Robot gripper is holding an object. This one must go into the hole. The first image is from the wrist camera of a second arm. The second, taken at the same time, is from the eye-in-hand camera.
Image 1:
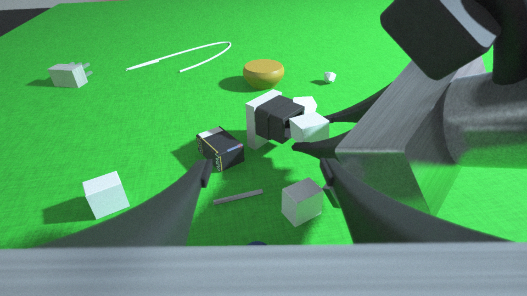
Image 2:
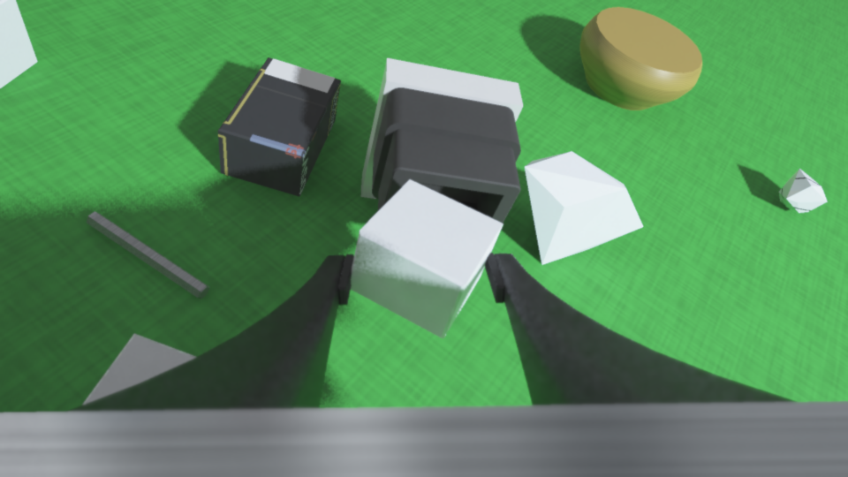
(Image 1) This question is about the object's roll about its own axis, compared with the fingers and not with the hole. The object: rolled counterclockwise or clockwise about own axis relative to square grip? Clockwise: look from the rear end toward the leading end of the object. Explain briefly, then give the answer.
Across its leading end, its midline runs from (290, 127) to (314, 120)
Square in the fingers, that would run from (291, 130) to (314, 117)
So it's rolled about 14° clockwise
Answer: clockwise
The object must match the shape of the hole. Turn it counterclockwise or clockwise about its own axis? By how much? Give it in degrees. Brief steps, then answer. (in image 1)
Across its leading end, its midline runs from (290, 127) to (314, 120)
Matched to the hole, that would run from (290, 126) to (314, 121)
So it's rolled about 2° counterclockwise
Answer: clockwise, 2 degrees
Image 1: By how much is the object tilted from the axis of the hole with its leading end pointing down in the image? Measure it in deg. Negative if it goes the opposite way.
-9
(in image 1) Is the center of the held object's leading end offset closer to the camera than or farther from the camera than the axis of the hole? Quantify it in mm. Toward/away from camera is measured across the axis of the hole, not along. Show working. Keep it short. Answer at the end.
Image 1: leading end at (302, 123), hole at (293, 125)
Image 2: leading end at (446, 227), hole at (446, 211)
Let g be the gap along the axis, d the offset away from image 1's camera, and s the offset downward in image 1
s ≈ -3.9 mm
In image 1 it looks 6.9 mm out along the axis: 0.87 g + 0.49 d = 6.9
In image 2 it looks -0.1 mm across the axis (right is positive): 0.59 d - 0.81 s = -0.1
Solving: g = 11.0 mm, d = -5.5 mm
Answer: closer, 5.5 mm
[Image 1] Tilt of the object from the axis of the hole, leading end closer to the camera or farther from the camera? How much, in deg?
farther, 29 degrees
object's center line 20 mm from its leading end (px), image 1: (313, 132)
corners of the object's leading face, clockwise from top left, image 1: (289, 118), (314, 112), (315, 128), (291, 135)
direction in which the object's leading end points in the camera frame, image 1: [-0.33, -0.41, 0.85]
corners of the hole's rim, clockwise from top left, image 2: (406, 180), (504, 195), (481, 239), (391, 227)
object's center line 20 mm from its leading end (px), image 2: (411, 275)
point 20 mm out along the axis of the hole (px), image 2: (450, 274)
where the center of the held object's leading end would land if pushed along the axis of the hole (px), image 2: (444, 194)
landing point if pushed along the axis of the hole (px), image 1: (292, 119)
